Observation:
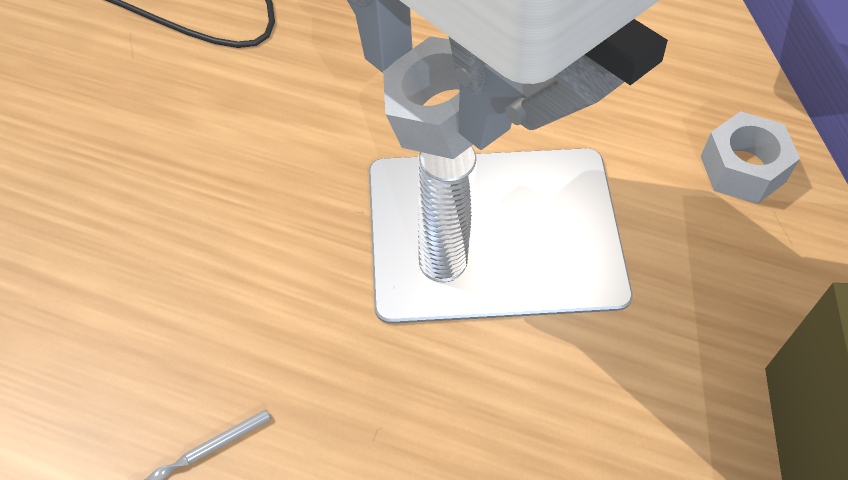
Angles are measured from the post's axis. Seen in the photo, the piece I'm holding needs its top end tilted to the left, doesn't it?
No

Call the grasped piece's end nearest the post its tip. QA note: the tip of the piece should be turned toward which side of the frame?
Left

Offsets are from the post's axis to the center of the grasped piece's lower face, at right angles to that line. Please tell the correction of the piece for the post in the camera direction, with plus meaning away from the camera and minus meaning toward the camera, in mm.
-2.0 mm
